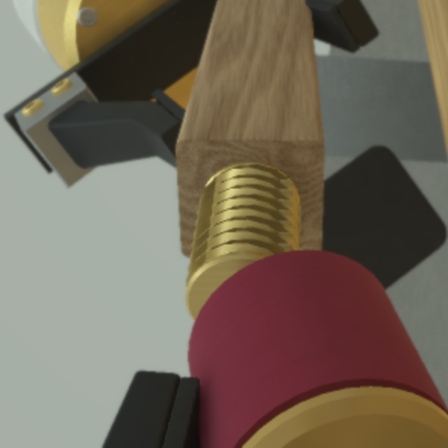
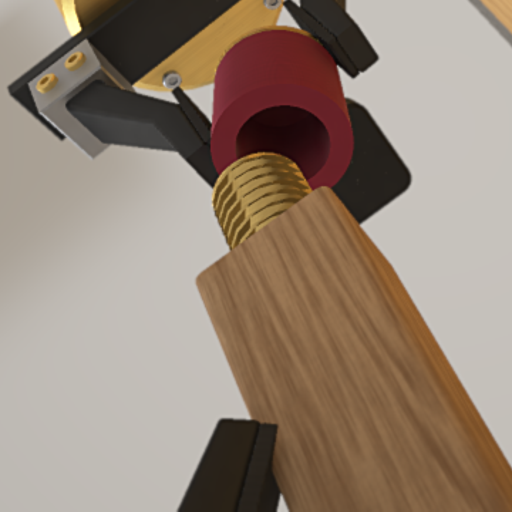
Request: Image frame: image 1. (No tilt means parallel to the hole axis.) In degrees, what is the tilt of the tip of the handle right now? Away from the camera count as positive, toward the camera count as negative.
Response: +5.6°
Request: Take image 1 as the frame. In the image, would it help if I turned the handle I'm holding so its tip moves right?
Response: Yes
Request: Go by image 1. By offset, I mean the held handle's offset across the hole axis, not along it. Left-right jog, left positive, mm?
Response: -4.7 mm
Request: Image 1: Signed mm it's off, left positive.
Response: 4.7 mm
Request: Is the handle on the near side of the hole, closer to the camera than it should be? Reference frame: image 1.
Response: No
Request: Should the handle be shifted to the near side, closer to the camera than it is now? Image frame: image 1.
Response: Yes
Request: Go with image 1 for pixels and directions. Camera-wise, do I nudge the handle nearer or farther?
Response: nearer
